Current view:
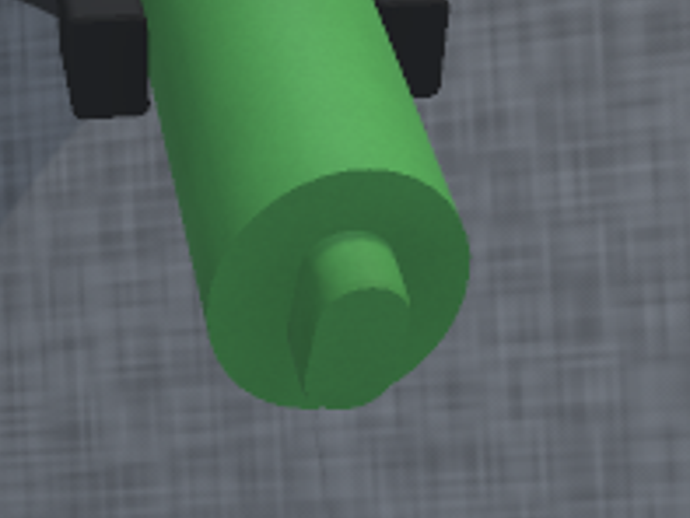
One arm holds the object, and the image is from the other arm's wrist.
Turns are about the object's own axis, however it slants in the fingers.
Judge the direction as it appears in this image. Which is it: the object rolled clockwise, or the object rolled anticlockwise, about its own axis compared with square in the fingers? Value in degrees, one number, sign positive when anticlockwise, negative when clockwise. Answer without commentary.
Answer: -6
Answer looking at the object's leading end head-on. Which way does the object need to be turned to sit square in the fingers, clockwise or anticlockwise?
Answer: anticlockwise
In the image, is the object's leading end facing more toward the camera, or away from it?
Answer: toward
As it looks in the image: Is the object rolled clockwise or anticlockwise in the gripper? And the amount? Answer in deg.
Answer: clockwise, 6 deg
